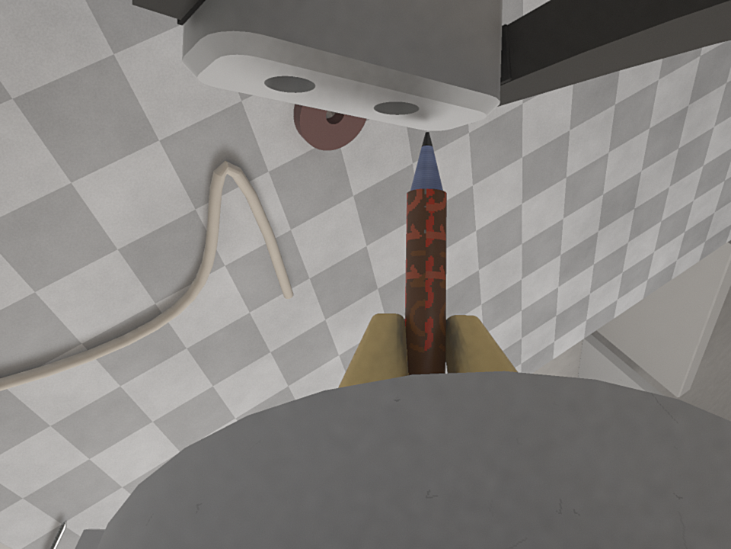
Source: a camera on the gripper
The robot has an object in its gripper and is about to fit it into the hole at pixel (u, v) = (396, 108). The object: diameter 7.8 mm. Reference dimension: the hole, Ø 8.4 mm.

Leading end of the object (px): x=427, y=132
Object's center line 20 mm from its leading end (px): x=426, y=233
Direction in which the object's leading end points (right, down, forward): [0.02, -0.99, 0.11]
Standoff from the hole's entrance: 2.2 mm
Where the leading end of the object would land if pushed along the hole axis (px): x=427, y=121
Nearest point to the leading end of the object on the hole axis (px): x=396, y=120
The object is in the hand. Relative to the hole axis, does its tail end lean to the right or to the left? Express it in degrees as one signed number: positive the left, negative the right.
-1
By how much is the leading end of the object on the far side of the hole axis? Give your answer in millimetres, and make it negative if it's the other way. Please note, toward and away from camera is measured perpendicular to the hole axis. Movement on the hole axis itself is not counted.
+8.3
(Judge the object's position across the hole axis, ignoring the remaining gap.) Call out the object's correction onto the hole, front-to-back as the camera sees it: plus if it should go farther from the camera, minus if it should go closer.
-8.3 mm
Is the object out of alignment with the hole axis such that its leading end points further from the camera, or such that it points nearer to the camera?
Further
